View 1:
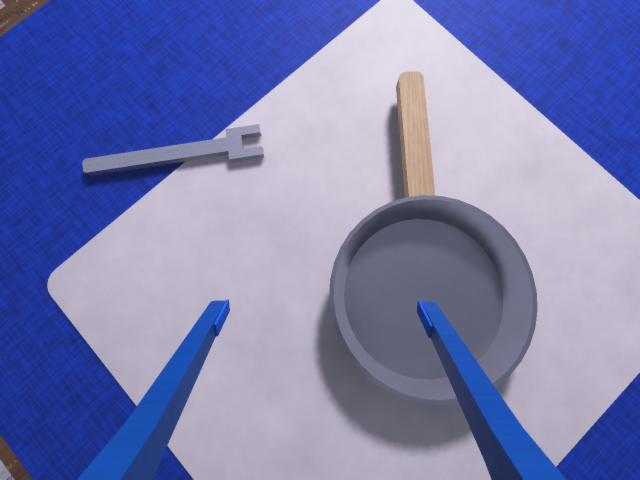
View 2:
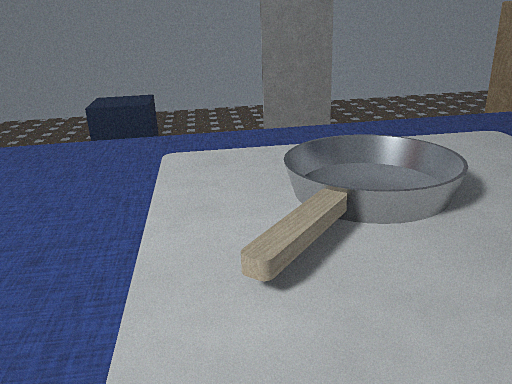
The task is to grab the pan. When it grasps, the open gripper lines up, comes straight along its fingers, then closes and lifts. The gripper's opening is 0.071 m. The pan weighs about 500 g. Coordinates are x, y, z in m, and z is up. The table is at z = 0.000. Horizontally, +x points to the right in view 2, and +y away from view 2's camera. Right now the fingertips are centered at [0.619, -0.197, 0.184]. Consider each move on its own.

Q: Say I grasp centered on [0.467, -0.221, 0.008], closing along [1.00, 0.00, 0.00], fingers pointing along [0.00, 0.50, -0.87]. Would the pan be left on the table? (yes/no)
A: yes

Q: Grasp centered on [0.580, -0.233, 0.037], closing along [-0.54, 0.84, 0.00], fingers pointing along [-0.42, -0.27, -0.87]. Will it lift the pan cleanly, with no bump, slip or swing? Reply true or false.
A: false
